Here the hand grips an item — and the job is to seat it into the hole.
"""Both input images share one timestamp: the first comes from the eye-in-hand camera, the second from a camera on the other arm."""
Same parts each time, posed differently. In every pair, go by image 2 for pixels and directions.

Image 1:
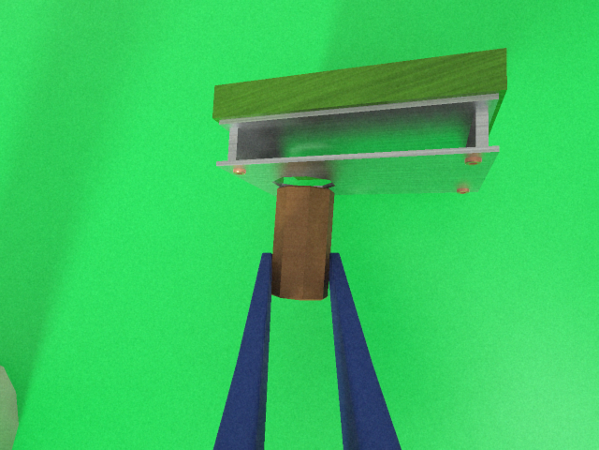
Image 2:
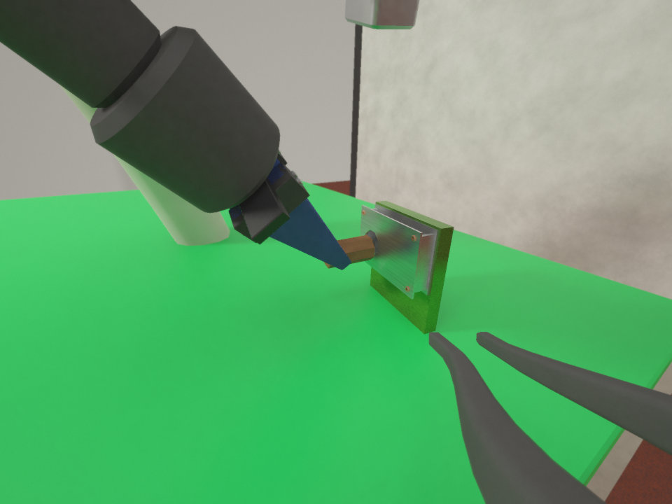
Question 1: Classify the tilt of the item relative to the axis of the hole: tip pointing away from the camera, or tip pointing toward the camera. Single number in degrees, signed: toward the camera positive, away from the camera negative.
+4
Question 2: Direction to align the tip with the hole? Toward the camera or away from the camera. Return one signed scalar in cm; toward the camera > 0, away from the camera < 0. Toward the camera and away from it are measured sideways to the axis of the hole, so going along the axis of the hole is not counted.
+0.20
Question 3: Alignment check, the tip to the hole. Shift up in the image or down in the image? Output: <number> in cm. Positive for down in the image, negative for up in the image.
-0.36
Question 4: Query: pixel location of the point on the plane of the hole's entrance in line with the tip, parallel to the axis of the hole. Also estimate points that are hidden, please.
[370, 247]
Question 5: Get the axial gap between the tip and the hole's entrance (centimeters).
0.12

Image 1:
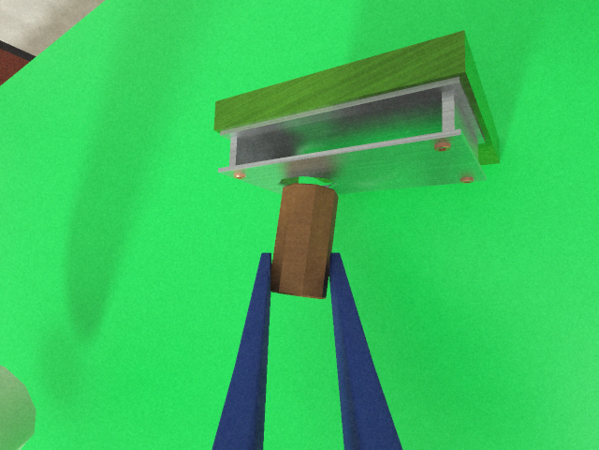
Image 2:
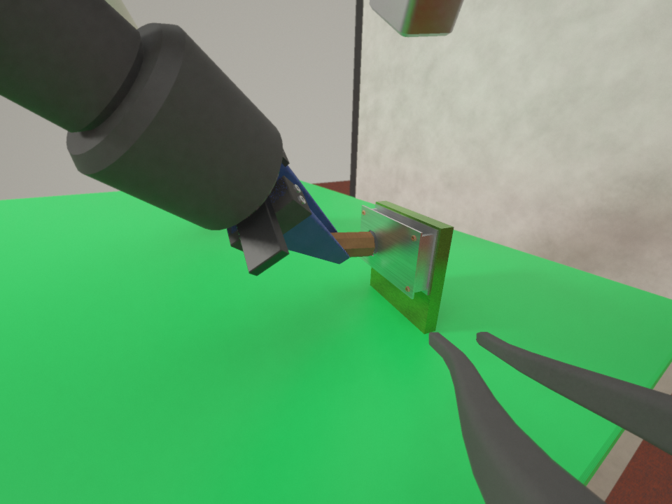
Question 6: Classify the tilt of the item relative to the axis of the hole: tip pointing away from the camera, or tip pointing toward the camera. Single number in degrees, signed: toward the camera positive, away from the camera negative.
+2
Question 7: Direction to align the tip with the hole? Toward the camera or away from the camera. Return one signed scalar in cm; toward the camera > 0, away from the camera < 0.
-0.16
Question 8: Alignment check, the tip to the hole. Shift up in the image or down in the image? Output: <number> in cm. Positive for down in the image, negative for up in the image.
-0.09
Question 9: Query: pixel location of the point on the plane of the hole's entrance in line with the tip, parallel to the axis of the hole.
[372, 243]
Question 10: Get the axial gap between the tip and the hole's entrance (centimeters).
0.26

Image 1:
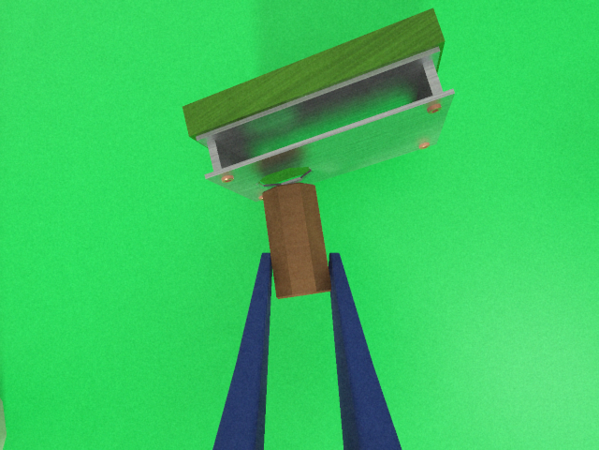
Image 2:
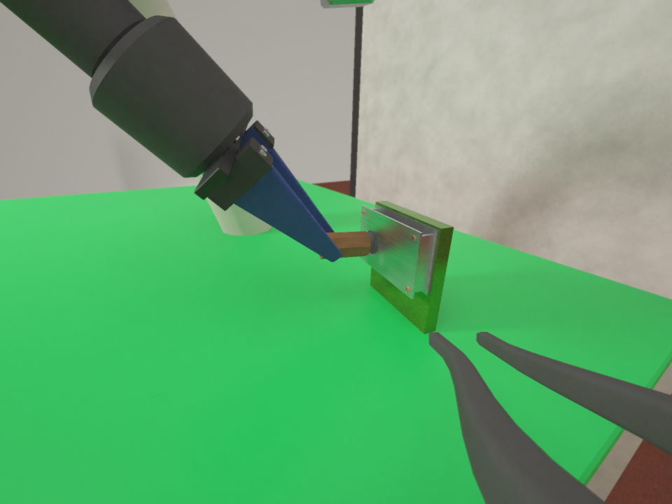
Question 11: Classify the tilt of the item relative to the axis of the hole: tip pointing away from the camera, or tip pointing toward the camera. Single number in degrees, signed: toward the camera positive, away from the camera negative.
+4
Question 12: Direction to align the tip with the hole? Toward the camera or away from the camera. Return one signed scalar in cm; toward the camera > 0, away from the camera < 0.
-0.01
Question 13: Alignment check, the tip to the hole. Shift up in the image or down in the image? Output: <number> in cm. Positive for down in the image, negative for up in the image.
-0.01
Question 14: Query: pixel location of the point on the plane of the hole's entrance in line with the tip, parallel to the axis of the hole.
[371, 242]
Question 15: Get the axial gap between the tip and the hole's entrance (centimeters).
0.52

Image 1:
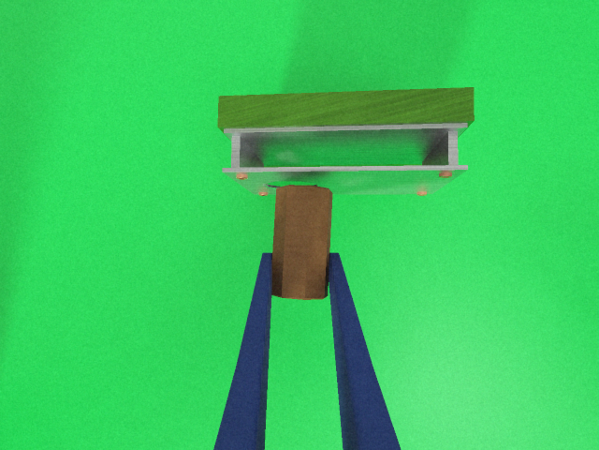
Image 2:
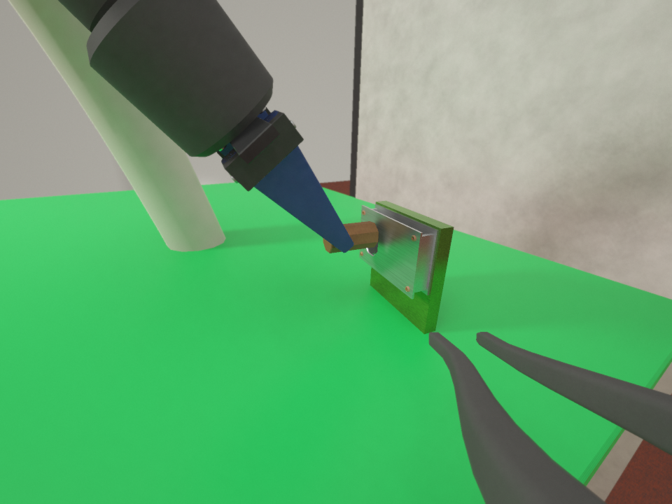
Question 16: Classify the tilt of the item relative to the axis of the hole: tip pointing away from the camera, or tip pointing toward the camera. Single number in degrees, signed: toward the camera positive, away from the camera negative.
+2
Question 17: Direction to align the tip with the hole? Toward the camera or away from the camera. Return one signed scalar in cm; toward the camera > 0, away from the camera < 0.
-1.02
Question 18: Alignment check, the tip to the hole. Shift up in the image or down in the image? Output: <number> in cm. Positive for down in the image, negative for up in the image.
+0.71
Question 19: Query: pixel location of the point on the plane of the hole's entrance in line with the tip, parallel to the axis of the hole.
[376, 233]
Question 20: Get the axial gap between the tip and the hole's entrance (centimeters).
0.31

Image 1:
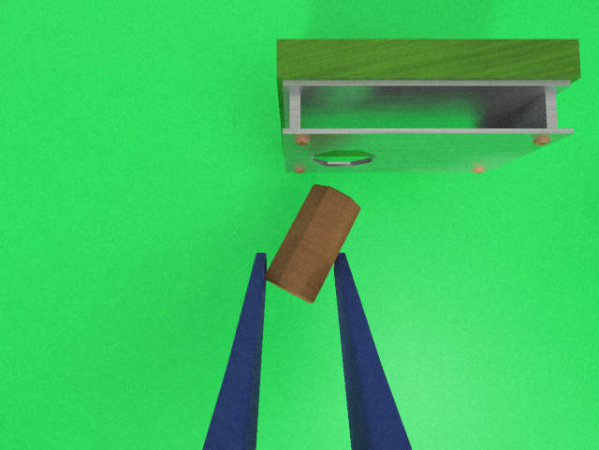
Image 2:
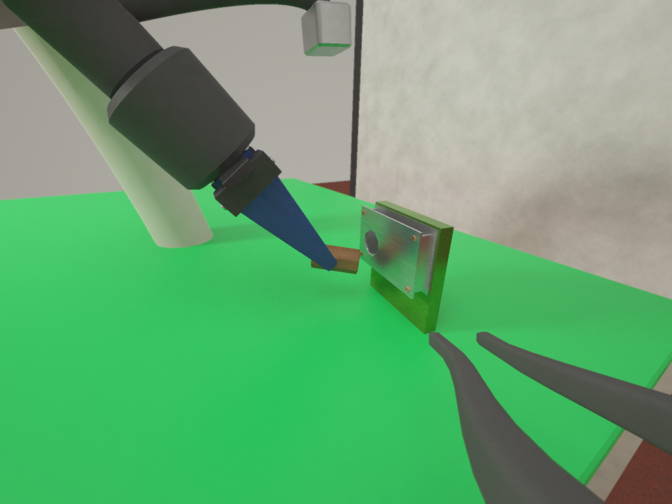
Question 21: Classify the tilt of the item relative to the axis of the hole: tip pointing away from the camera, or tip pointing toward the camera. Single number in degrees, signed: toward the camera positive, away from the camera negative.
+23
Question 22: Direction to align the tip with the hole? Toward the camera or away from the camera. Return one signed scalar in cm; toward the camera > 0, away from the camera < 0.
+0.75
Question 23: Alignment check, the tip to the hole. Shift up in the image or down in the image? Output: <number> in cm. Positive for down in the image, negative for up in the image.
-1.45
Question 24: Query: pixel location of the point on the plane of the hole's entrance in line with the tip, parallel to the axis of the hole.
[369, 259]
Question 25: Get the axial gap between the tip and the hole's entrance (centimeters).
1.13

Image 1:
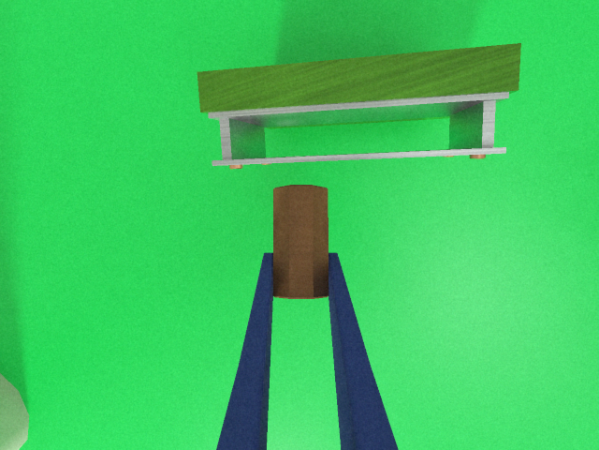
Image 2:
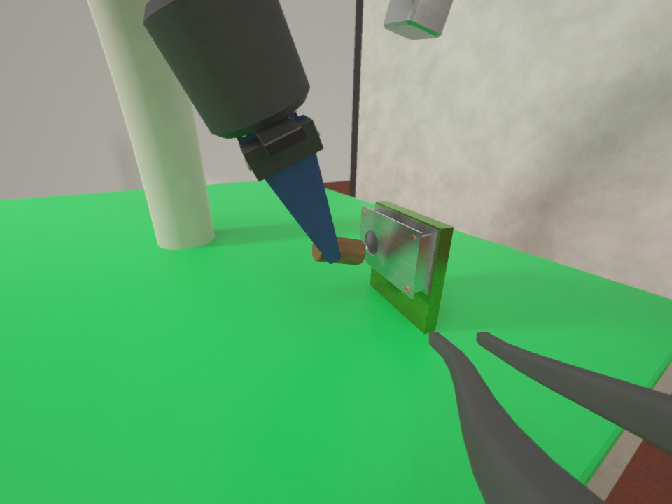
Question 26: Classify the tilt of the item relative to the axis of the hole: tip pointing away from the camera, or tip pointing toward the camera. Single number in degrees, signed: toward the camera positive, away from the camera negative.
-6
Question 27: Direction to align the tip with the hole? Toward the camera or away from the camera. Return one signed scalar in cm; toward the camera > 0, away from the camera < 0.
+0.29
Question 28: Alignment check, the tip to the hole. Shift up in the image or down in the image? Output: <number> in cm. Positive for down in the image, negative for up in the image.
-0.68
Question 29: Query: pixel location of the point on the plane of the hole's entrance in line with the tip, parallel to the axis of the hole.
[370, 250]
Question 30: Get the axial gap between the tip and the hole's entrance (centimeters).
1.08
